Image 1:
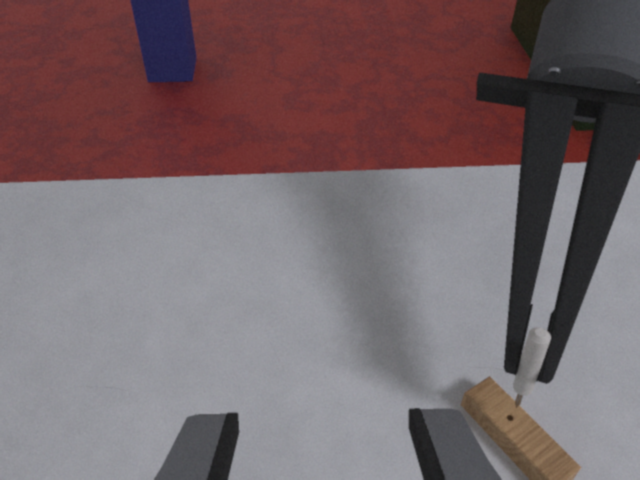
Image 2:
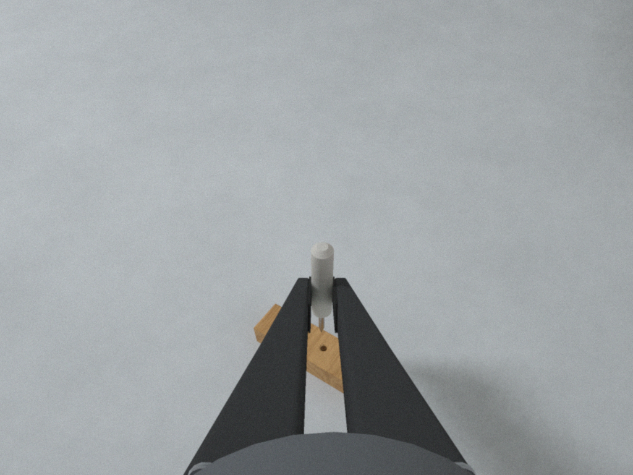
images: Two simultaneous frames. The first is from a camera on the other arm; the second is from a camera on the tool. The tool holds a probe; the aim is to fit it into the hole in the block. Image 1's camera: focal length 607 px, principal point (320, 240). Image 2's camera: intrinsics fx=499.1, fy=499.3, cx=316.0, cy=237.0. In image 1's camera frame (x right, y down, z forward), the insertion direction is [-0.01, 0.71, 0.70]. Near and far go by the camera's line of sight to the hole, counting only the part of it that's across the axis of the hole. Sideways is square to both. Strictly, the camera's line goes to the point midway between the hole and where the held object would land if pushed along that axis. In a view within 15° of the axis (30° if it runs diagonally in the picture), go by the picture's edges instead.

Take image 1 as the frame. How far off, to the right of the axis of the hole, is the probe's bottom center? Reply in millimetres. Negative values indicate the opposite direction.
0.7

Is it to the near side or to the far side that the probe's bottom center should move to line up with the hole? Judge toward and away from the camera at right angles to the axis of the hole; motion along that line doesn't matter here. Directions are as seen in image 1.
Far side

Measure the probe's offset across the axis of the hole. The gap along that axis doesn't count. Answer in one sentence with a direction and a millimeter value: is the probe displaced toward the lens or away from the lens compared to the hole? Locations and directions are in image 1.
It is displaced 1.1 mm toward the lens.

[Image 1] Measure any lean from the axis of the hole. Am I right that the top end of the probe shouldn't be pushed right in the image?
No
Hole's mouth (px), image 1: (510, 417)
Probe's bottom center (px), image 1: (516, 407)
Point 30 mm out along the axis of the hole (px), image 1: (526, 380)
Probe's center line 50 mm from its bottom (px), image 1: (539, 337)
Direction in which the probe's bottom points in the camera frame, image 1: [0.05, 0.72, 0.69]
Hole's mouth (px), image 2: (323, 347)
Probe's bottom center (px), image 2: (321, 331)
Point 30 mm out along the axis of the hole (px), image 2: (320, 307)
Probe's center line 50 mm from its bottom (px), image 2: (322, 252)
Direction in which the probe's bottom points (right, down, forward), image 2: [0.00, 0.70, 0.72]
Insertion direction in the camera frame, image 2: [0.06, 0.69, 0.72]
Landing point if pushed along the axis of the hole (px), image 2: (322, 345)
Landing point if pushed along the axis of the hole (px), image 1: (510, 419)
